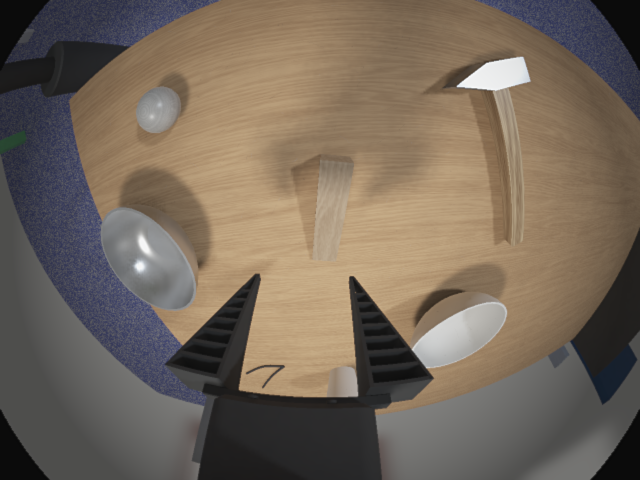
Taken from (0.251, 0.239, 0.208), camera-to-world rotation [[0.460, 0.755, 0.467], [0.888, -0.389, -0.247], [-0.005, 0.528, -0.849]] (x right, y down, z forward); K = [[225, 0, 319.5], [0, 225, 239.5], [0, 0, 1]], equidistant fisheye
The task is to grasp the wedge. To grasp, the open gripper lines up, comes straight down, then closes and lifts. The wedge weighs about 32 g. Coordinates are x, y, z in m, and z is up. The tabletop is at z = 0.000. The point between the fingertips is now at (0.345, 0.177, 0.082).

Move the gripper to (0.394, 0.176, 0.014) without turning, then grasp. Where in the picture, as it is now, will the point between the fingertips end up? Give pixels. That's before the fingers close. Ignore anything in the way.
(329, 267)

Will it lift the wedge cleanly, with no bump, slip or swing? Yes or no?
No

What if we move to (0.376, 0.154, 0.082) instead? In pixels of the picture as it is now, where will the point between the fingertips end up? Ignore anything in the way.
(299, 311)

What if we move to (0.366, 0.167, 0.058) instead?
(307, 280)
